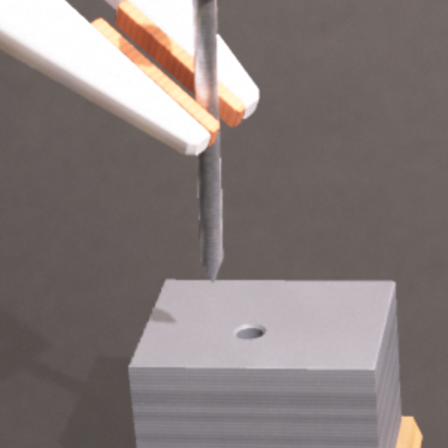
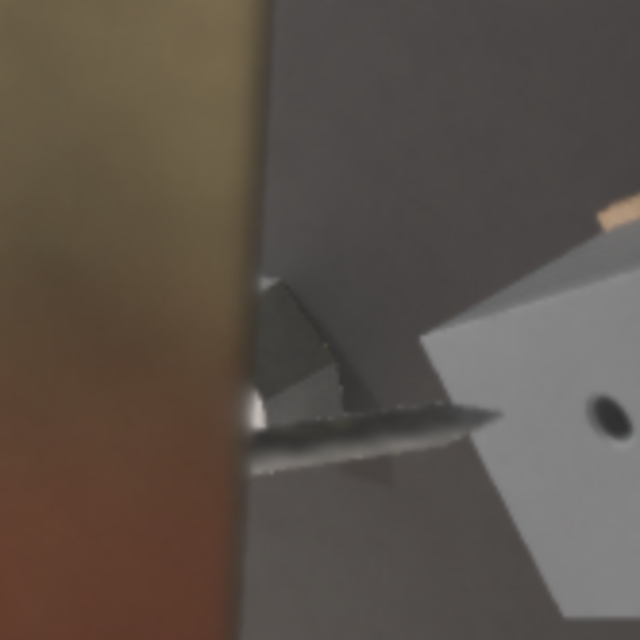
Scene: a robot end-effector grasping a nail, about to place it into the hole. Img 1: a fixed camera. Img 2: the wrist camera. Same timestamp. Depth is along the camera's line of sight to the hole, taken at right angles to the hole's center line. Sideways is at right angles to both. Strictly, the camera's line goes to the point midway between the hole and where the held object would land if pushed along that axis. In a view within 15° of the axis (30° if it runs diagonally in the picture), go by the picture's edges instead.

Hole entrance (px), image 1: [249, 331]
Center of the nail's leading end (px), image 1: [212, 281]
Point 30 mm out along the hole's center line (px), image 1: [235, 152]
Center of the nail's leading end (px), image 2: [501, 414]
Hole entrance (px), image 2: [609, 421]
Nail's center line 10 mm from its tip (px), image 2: [383, 432]
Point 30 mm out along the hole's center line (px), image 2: [328, 598]
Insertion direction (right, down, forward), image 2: [0.83, -0.43, 0.37]
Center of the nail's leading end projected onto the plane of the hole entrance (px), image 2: [606, 350]
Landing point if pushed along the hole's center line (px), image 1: [218, 348]
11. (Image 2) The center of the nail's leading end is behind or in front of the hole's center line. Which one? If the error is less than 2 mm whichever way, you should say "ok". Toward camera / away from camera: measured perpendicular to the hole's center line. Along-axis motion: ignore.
In front
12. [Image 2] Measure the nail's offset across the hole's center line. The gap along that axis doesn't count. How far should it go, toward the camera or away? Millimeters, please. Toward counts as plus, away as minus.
-5.1 mm
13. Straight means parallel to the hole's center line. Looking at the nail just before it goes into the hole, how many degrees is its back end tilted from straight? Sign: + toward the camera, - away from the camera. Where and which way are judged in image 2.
-2.4°
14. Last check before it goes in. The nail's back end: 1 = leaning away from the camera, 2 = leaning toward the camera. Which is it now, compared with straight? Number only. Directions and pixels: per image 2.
1
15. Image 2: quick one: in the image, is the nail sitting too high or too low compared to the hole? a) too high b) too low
a
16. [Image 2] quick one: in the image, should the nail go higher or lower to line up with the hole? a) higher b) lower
b
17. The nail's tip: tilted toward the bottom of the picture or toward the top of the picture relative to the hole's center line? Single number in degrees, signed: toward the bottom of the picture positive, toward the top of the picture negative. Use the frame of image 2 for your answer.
20.5
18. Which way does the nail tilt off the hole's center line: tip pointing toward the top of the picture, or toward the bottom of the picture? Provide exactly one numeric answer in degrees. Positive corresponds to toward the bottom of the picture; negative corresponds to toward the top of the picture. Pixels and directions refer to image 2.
20.5
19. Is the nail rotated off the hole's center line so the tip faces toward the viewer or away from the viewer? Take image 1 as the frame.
Away
